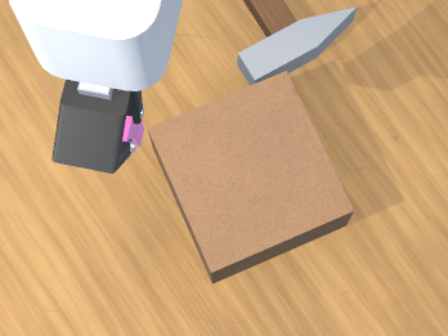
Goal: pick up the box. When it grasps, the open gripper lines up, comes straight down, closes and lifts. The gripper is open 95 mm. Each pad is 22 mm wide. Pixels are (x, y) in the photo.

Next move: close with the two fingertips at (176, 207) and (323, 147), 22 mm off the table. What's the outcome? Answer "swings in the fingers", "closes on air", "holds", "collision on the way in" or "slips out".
holds
